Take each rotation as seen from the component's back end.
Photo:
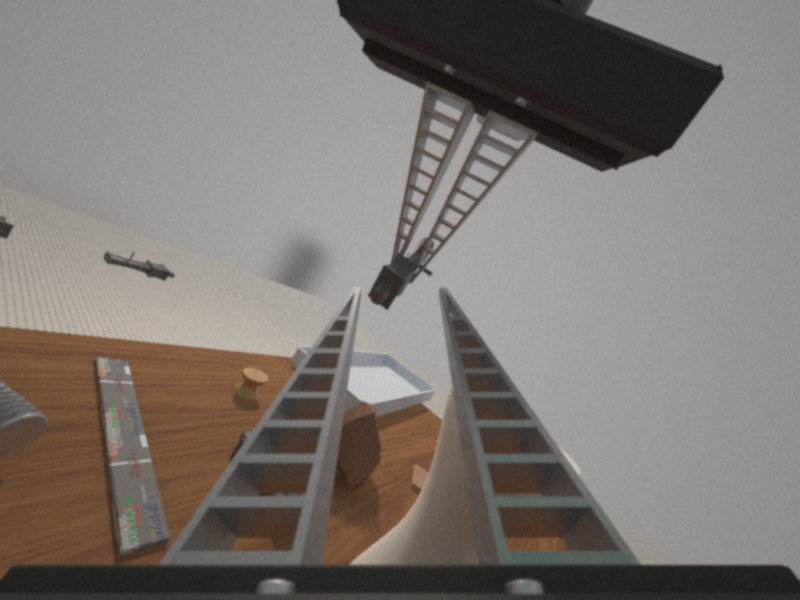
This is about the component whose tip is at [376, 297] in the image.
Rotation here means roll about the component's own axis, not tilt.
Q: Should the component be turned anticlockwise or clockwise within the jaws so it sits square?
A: Clockwise
